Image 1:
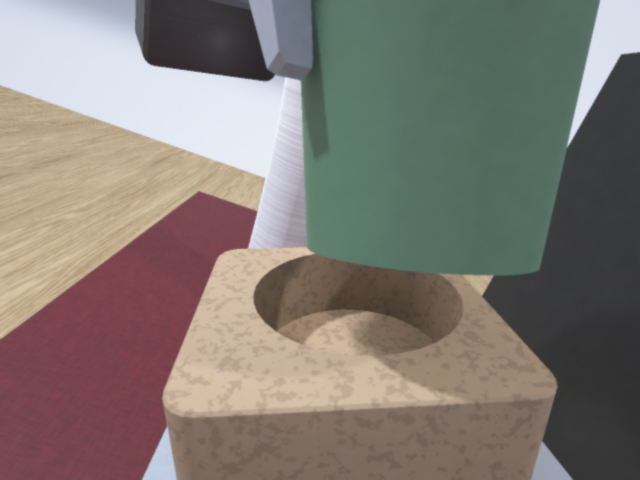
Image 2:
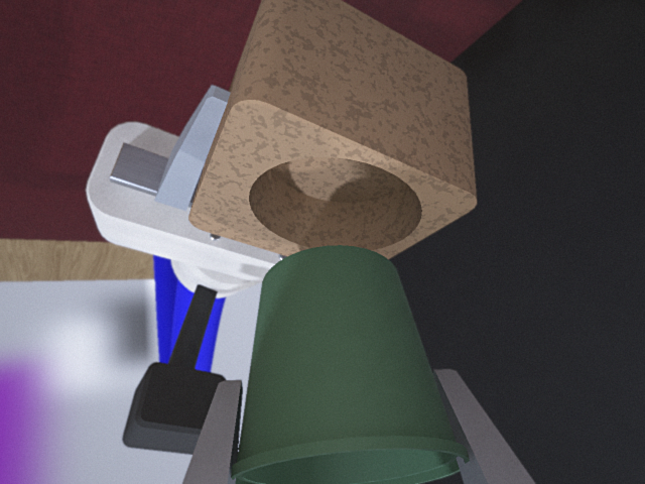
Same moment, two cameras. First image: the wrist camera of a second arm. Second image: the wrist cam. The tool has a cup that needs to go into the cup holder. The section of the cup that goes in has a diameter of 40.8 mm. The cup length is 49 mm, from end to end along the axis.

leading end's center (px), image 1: [415, 253]
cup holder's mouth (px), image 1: [356, 290]
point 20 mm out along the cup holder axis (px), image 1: [360, 208]
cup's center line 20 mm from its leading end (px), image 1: [425, 144]
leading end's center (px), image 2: [330, 288]
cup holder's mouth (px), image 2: [334, 213]
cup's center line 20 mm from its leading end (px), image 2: [336, 351]
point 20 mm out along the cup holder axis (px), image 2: [326, 279]
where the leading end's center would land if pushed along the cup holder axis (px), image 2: [335, 241]
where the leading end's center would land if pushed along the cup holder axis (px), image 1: [408, 324]

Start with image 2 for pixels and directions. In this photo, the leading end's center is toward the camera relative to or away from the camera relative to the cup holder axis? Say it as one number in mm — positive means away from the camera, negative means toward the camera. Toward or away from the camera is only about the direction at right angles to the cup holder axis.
16.8

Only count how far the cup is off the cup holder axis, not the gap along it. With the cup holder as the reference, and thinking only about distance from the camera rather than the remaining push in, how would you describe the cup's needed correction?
Closer to the camera

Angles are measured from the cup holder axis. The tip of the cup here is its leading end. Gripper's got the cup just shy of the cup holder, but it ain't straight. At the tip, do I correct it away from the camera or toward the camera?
Toward

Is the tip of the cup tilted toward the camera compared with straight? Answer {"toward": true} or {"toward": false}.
{"toward": false}

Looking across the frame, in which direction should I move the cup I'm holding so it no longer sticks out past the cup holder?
To the left.

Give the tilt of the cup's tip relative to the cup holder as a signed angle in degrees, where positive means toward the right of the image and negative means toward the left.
-9.8°

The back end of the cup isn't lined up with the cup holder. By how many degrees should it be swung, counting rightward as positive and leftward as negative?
-9.8°

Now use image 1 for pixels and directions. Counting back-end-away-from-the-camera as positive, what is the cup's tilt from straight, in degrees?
15.4 degrees
